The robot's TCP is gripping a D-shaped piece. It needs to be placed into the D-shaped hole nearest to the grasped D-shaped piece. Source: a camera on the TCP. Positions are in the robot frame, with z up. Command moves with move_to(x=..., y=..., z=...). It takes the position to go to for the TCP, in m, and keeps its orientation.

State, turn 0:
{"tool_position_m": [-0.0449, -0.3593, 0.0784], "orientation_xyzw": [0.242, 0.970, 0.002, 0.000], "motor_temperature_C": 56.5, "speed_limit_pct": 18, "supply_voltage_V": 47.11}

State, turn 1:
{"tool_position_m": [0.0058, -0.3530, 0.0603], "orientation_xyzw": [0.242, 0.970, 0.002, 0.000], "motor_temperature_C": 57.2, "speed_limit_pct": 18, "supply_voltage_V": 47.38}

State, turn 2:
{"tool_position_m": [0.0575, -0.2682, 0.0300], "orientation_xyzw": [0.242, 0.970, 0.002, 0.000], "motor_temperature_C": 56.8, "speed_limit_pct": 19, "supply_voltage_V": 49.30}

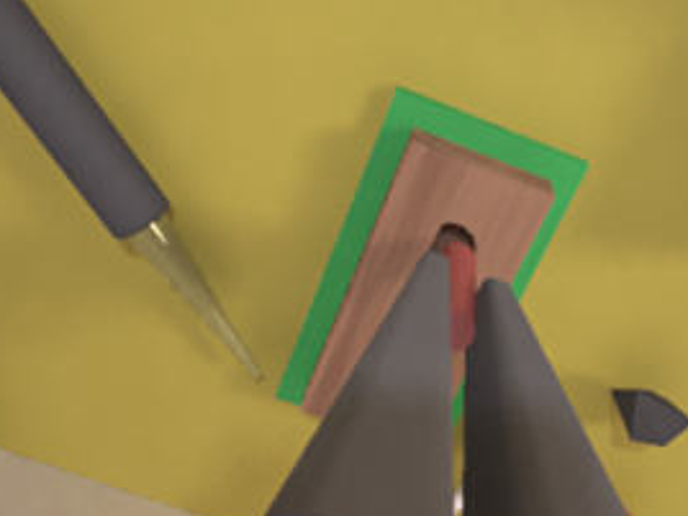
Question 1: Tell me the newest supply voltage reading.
49.30 V

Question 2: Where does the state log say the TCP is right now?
[0.0575, -0.2682, 0.0300]
